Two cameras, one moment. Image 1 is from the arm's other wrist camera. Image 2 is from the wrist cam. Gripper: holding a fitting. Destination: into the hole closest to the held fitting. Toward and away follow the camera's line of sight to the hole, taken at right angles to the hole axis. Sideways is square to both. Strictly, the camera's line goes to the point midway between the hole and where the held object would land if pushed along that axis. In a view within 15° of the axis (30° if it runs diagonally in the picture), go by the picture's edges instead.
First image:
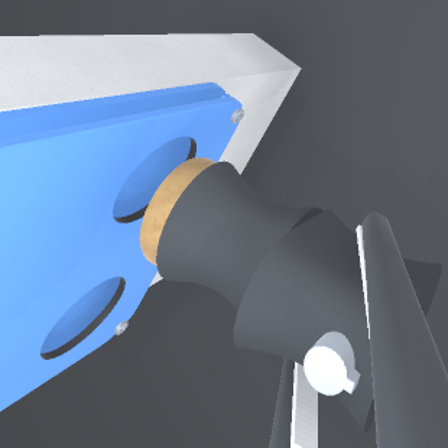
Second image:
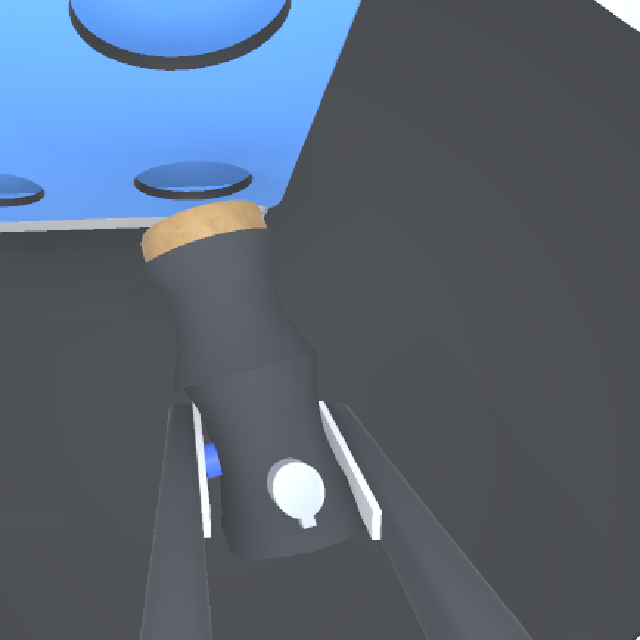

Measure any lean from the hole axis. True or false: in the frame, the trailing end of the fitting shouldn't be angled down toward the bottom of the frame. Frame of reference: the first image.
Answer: False
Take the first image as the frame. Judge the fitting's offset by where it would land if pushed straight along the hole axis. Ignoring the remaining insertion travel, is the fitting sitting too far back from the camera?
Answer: No.
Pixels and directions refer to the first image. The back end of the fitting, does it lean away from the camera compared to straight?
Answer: No
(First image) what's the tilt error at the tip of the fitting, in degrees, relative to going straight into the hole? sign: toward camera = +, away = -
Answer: -9°
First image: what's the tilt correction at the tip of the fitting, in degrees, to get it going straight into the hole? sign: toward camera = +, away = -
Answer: +9°
